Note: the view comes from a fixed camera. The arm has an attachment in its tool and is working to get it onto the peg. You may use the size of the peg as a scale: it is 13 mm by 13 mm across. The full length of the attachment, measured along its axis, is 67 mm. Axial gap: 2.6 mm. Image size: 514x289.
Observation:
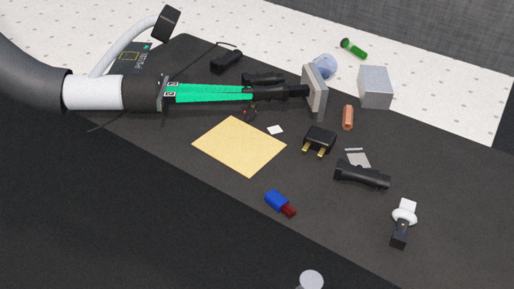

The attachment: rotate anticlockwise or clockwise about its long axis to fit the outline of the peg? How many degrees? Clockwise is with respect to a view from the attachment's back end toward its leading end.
Hard to tell from this view: somewhere between 14.0 deg clockwise and 20.0 deg anticlockwise. I'd look again from closer, or from another side.

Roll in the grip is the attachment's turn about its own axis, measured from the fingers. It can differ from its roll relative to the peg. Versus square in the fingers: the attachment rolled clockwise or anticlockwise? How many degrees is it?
Unclear from this view: somewhere between 27.0 deg clockwise and 6.0 deg anticlockwise. A closer look or another angle would help.

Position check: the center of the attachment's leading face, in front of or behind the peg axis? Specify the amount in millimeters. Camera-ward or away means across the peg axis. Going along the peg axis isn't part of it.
Hard to tell from this view: somewhere between 9.0 mm in front and 16.0 mm behind. I'd look again from closer, or from another side.

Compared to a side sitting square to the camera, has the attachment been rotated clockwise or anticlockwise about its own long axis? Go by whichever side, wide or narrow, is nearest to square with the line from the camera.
Clockwise

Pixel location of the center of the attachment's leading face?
[287, 91]

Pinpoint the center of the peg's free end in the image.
[288, 91]

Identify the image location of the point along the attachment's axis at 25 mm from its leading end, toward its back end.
[270, 92]

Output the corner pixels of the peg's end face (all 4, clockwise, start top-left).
[288, 85], [290, 90], [289, 97], [287, 92]

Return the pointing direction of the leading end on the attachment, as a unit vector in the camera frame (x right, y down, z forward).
[0.98, -0.08, 0.16]

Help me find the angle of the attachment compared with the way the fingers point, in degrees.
6.7

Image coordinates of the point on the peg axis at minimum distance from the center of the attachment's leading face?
[287, 91]

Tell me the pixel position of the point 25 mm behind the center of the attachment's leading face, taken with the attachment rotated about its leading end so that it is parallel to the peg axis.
[270, 92]

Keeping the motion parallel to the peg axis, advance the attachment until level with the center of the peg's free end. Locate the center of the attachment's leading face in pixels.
[289, 91]
